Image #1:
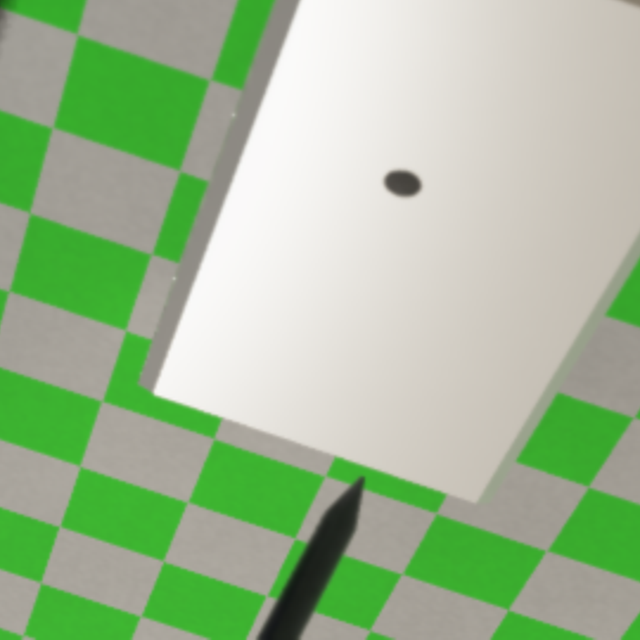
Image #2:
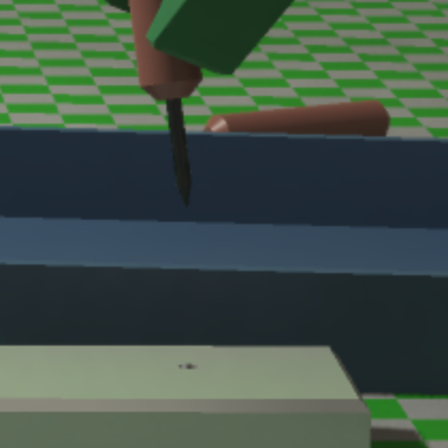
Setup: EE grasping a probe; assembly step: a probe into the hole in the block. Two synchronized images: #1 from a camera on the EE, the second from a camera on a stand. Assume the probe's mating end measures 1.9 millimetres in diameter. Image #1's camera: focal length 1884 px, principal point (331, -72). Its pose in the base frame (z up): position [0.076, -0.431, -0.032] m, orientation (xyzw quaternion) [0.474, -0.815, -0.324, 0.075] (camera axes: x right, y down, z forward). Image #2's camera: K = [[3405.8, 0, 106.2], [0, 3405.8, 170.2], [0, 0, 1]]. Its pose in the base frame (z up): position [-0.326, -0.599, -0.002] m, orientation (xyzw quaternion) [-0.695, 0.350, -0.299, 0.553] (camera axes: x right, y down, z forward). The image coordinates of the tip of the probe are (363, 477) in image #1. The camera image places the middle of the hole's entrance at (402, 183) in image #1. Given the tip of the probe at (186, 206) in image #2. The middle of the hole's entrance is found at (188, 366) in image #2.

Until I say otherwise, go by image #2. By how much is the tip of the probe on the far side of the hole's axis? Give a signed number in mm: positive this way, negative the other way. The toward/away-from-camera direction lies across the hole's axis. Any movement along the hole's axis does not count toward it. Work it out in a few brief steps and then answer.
Image #2: tip at (186, 206), hole at (188, 366)
Image #1: tip at (363, 477), hole at (402, 183)
Let g be the gap along the axis, d the offset away from image #2's camera, and s the offset to the right in image #2
s ≈ -0.8 mm
In image #2 it looks 19.4 mm out along the axis: 0.96 g + 0.26 d = 19.4
In image #1 it looks 1.3 mm across the axis (right is positive): -0.96 d + 0.27 s = 1.3
Solving: g = 20.6 mm, d = -1.6 mm
Answer: -1.6
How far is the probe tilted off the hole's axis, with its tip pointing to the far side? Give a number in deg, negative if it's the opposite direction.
-12
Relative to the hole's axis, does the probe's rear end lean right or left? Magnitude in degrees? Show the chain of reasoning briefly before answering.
Tip at (186, 206)
10 mm back along its center line: (176, 124)
If it were straight, that would be at (189, 125)
The difference has a component of 13.1 px left
At about 8.25 px/mm, that's 13.1 / 8.25 = 1.6 mm
Its rear end leans asin(1.6 / 10) = 9° that way, so its tip points right
Answer: left, 9 degrees
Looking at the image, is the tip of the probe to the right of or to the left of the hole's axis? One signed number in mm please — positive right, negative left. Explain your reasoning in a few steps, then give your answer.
Tip at (186, 206), hole at (188, 366)
Gap along the axis ≈ 20.5 mm
Pushed straight in, it lands at (181, 369)
Its miss has a component of 6.8 px left
Scale that way ≈ 8.13 px/mm
Offset = 6.8 / 8.13 = 0.8 mm
Answer: -0.8
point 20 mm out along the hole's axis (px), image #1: (344, 449)
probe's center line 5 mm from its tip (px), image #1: (322, 554)
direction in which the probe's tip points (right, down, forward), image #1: [0.43, -0.60, 0.67]
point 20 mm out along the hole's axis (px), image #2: (193, 208)
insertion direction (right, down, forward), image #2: [-0.03, 0.98, 0.21]
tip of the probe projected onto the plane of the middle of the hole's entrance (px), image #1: (420, 202)
